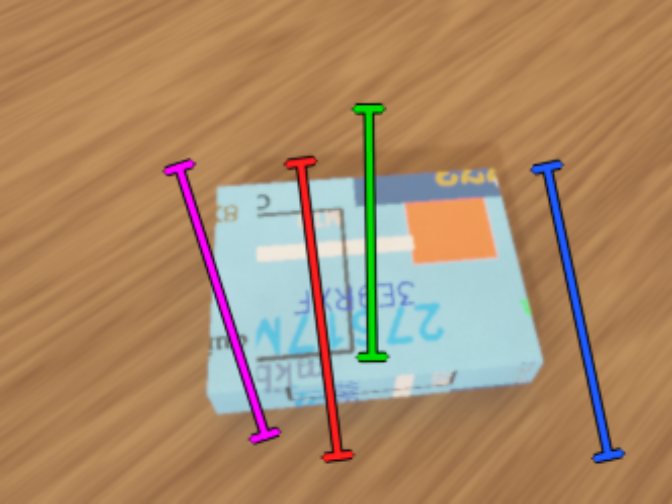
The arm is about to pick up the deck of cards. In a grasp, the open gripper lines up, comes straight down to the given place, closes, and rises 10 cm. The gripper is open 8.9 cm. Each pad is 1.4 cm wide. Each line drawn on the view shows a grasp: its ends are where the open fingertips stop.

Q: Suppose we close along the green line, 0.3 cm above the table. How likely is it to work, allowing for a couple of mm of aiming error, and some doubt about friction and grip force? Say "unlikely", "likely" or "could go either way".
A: unlikely
